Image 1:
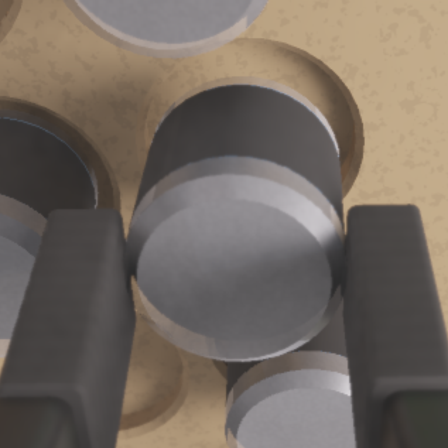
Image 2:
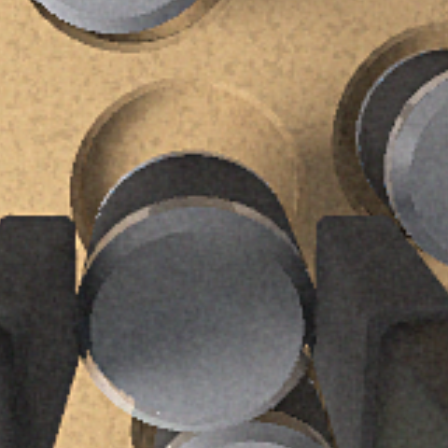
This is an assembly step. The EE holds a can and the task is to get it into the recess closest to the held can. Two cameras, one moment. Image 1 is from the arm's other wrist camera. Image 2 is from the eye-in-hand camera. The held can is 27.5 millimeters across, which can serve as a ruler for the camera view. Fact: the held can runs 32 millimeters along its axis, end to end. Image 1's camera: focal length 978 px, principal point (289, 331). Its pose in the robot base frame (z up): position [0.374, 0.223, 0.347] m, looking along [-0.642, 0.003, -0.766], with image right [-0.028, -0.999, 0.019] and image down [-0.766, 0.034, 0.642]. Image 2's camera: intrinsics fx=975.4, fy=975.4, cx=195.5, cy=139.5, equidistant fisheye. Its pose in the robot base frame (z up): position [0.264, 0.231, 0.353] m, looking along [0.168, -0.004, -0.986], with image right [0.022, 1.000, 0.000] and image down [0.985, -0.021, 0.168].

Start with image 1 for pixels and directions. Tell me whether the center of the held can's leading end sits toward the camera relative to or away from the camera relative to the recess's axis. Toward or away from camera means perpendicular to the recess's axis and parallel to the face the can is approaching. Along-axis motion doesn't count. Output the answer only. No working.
toward

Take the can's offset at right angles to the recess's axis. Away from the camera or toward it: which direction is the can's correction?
Away from the camera.

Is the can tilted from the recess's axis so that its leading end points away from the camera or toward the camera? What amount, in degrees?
2° away

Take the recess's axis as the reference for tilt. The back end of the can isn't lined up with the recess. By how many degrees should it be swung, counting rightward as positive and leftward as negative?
+2°
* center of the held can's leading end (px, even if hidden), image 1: (245, 159)
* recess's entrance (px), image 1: (250, 147)
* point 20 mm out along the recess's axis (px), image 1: (248, 217)
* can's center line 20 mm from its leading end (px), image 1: (238, 231)
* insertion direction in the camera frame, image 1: [-0.02, -0.64, 0.77]
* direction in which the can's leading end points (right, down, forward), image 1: [0.01, -0.61, 0.79]
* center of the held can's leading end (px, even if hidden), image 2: (191, 242)
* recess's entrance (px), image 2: (188, 195)
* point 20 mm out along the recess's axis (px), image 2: (187, 230)
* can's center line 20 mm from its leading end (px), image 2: (194, 293)
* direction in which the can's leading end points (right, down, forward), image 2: [-0.02, -0.21, 0.98]
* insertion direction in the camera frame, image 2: [0.00, -0.17, 0.99]
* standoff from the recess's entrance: 11.0 mm
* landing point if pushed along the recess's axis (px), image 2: (191, 222)
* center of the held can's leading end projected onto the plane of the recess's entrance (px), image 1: (246, 123)

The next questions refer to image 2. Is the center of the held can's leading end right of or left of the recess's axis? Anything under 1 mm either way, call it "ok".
ok

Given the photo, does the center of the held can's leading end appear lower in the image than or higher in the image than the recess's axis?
lower
